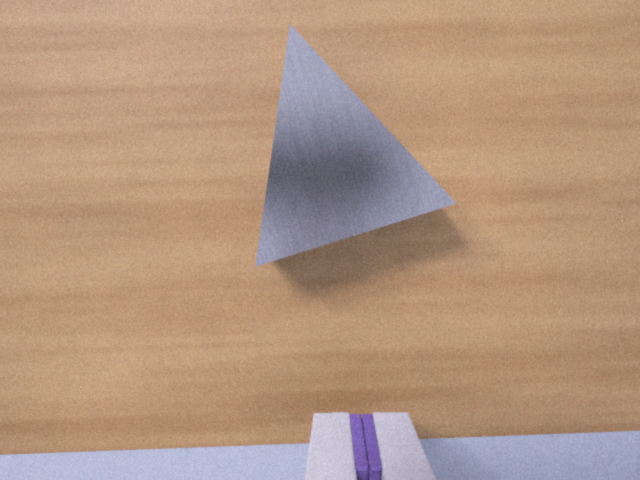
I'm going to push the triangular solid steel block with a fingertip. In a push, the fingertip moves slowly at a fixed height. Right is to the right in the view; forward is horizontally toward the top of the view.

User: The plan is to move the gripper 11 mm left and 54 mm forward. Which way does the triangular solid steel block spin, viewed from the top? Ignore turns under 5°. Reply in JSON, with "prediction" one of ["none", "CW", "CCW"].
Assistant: {"prediction": "CW"}

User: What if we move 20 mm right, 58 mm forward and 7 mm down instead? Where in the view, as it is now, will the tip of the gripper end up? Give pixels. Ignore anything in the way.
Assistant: (450, 175)
